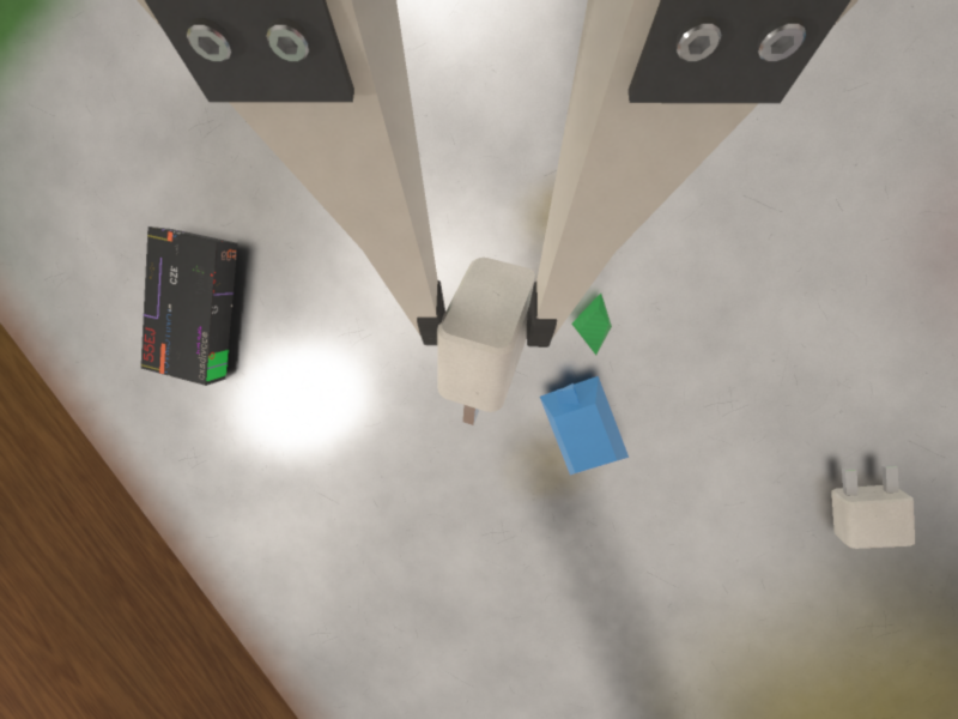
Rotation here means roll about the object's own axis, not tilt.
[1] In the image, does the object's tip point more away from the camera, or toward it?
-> away

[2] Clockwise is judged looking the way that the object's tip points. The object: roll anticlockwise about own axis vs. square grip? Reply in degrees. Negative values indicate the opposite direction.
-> -17

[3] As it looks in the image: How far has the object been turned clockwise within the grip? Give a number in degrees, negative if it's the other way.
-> 17

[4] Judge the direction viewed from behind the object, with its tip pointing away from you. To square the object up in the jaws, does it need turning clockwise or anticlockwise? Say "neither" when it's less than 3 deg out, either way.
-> anticlockwise
